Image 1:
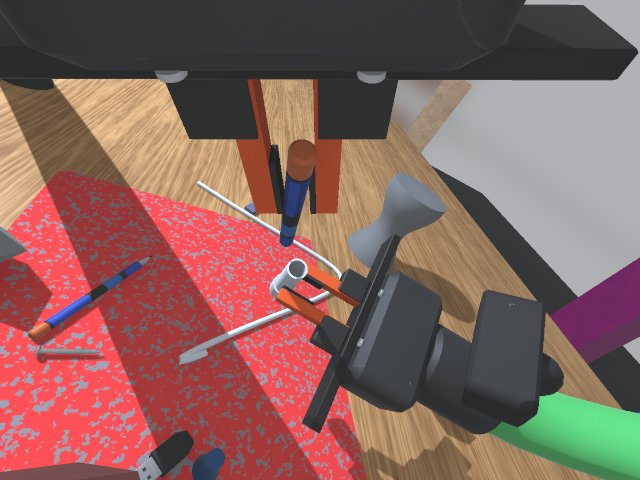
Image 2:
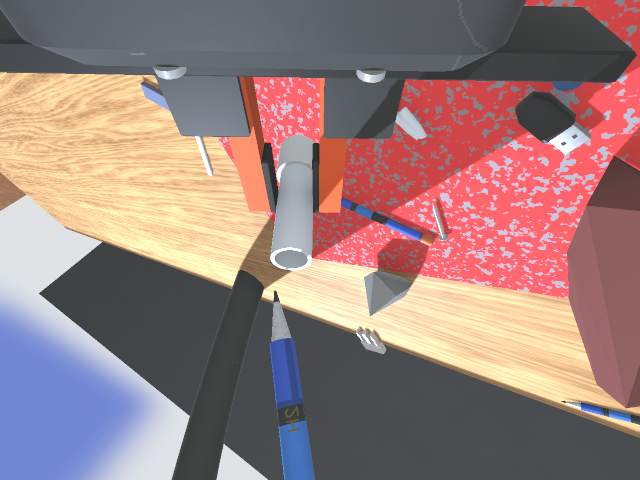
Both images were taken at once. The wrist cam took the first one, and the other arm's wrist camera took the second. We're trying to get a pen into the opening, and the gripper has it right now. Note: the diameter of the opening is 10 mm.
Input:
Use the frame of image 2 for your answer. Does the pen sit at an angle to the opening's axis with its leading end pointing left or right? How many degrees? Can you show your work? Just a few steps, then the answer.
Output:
Leading end at [275, 291]
30 mm back along its center line: [288, 391]
If it were straight, that would be at [264, 392]
The difference has a component of 23.4 px right
At about 3.73 px/mm, that's 23.4 / 3.73 = 6.3 mm
Its rear end leans asin(6.3 / 30) = 12° that way, so its leading end points left
=> Left, 12°

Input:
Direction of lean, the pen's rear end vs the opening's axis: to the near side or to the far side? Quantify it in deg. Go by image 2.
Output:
Far side, 3°

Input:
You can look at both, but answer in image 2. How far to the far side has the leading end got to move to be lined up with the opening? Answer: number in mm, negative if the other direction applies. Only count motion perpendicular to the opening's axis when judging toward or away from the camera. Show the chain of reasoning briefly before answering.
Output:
Image 2: leading end at [275, 291], opening at [291, 259]
Image 1: leading end at [285, 247], opening at [297, 268]
Let g be the gap along the axis, d the offset away from image 2's camera, and s the offset to the right in image 2
s ≈ -4.1 mm
In image 2 it looks 10.5 mm out along the axis: 0.84 g + 0.54 d + 0.01 s = 10.5
In image 1 it looks -13.5 mm across the axis (right is positive): -1.0 d + 0.03 s = -13.5
Solving: g = 3.9 mm, d = 13.4 mm
=> -13.4
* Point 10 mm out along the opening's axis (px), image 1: [301, 263]
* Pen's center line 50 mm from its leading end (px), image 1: [290, 221]
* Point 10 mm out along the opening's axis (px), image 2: [289, 289]
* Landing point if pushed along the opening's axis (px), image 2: [276, 280]
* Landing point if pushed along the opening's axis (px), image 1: [283, 249]

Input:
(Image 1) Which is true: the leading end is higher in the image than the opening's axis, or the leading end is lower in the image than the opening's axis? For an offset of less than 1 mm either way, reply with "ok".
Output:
Higher
